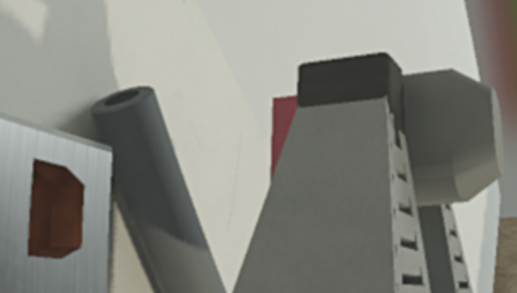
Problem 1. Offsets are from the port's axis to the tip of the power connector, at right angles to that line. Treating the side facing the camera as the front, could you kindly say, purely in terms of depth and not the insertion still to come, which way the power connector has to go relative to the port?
Toward the front
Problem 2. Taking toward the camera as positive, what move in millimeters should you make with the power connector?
20.4 mm
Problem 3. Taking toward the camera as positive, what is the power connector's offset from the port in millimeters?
-20.4 mm
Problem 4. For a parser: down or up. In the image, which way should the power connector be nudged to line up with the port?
down
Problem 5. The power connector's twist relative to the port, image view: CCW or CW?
CW
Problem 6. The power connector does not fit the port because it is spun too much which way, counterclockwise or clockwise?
clockwise
